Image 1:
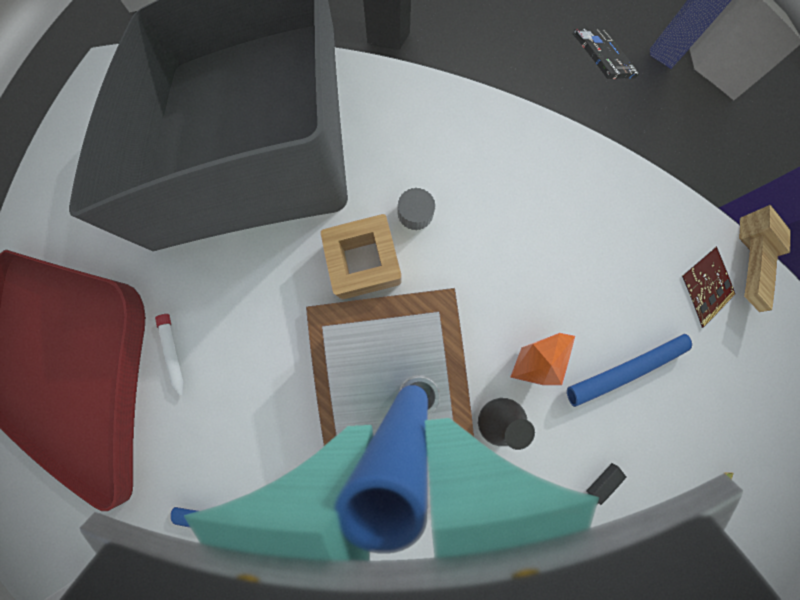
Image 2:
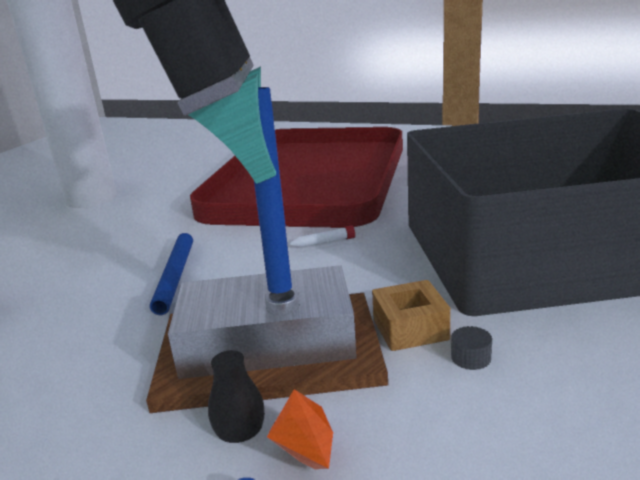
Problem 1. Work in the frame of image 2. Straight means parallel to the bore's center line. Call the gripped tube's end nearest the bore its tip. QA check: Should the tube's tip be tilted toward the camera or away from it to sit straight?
The tip should be tilted 4.6° away from the camera.
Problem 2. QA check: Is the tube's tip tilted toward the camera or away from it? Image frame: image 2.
The tip is tilted 4.6° toward the camera.
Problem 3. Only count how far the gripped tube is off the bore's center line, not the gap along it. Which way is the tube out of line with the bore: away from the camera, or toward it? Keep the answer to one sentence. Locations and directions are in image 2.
It is out of line away from the camera.
